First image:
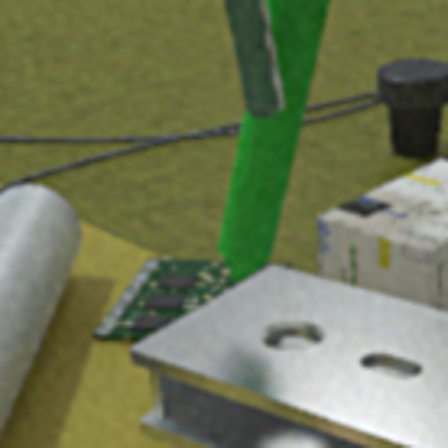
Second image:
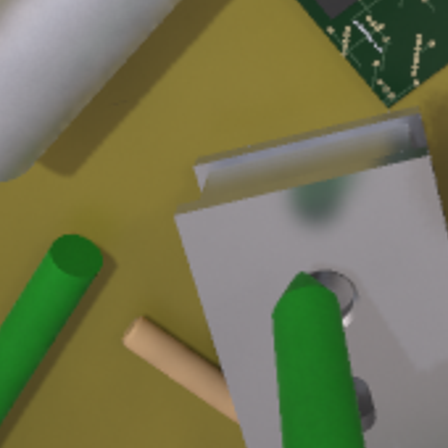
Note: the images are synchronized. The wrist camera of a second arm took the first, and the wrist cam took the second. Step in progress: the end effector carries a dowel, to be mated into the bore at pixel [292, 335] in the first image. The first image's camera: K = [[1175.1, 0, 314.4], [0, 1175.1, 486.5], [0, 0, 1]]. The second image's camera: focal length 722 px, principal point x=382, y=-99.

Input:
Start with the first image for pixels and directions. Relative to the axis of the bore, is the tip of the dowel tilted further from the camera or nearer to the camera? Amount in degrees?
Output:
3° further
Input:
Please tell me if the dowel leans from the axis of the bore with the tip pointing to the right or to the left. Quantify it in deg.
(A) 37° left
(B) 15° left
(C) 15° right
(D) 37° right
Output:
B
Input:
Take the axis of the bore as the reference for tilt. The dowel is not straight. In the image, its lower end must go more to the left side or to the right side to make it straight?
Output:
right
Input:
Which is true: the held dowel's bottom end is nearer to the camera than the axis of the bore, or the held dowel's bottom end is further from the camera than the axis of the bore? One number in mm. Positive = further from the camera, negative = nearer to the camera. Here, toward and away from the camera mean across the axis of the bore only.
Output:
9.3
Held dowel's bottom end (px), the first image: x=238, y=280
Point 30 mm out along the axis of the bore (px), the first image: x=287, y=218
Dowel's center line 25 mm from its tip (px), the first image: x=258, y=184
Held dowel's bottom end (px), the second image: x=301, y=277
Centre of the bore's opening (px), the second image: x=323, y=302
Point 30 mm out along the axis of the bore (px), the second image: x=318, y=419
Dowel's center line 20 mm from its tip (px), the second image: x=313, y=369
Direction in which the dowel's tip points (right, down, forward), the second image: [-0.21, -0.36, 0.91]
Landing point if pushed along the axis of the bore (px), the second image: x=304, y=243
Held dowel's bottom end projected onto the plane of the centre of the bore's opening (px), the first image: x=241, y=321
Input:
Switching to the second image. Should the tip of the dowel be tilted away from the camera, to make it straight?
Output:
Yes
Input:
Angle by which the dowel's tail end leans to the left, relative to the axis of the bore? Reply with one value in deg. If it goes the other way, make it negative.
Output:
-11
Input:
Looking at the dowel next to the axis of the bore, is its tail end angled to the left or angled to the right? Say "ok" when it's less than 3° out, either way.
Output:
Right
